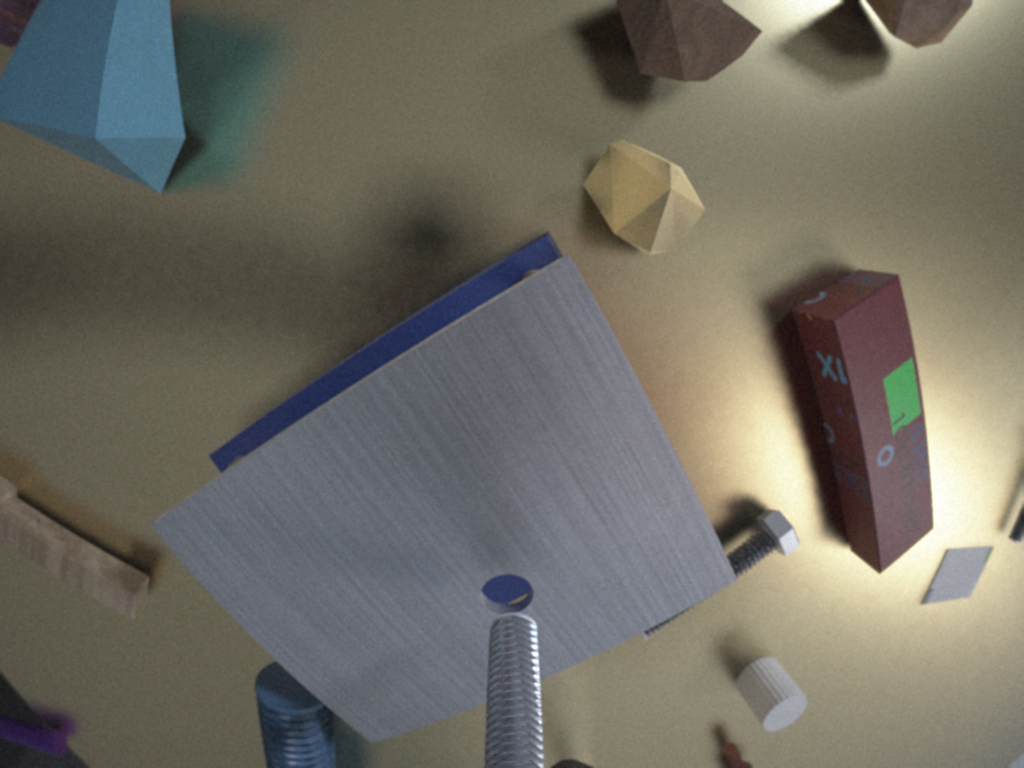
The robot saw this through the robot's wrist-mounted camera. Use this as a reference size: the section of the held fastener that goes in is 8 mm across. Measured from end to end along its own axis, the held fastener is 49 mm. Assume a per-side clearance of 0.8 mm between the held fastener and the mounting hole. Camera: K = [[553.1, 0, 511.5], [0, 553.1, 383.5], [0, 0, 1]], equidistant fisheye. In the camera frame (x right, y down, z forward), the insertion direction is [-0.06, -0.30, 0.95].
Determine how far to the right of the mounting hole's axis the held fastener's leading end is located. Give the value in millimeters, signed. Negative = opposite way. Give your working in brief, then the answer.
Tip at (513, 627), mounting hole at (506, 594)
Gap along the axis ≈ 9.6 mm
Pushed straight in, it lands at (510, 591)
Its miss has a component of 3.4 px right
Scale that way ≈ 5.63 px/mm
Offset = 3.4 / 5.63 = 0.6 mm
Answer: 0.6
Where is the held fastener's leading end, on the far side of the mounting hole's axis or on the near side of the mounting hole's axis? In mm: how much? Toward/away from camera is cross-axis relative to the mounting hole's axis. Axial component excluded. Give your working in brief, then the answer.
Tip at (513, 627), mounting hole at (506, 594)
Gap along the axis ≈ 9.6 mm
Pushed straight in, it lands at (510, 591)
Its miss has a component of 2.7 px to the near side
Scale that way ≈ 4.26 px/mm
Offset = 2.7 / 4.26 = 0.6 mm
Answer: Near side, 0.6 mm
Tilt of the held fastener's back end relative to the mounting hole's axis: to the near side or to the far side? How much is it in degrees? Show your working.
If it were straight, the held fastener would be seen about 43° from end-on
It's seen about 47° from end-on
Its back end leans 47 - 43 = 4° to the far side, so its tip points to the near side
Answer: Far side, 4°
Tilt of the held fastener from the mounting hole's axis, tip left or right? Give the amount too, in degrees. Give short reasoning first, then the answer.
Tip at (513, 627)
20 mm back along its center line: (513, 728)
If it were straight, that would be at (522, 722)
The difference has a component of 9.4 px left
At about 7.35 px/mm, that's 9.4 / 7.35 = 1.3 mm
Its back end leans asin(1.3 / 20) = 4° that way, so its tip points right
Answer: Right, 4°
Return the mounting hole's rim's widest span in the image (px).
53 px
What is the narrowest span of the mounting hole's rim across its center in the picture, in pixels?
40 px
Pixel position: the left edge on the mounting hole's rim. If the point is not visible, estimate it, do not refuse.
(480, 596)
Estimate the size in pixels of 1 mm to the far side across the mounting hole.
4.2
